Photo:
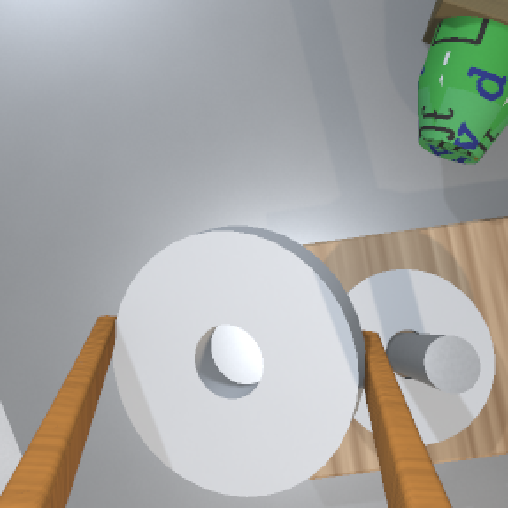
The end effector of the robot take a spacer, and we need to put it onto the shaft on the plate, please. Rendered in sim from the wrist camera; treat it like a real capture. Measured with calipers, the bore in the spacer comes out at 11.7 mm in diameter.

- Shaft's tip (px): [452, 364]
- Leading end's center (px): [243, 349]
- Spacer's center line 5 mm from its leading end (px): [233, 357]
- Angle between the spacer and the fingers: 24°

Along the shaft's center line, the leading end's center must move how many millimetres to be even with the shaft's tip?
Hard to tell when looking along the axis: roughly 13 to 29 mm. A side view would help.
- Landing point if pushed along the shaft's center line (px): [247, 346]

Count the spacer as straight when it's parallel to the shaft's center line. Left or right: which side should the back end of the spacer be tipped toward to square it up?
Right

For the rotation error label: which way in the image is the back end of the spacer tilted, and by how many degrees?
Left, 15°

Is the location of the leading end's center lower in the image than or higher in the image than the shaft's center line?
Higher

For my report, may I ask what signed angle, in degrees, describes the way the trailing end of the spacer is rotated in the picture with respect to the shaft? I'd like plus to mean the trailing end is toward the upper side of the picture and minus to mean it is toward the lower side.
-13°

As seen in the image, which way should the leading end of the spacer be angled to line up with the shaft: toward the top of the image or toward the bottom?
bottom
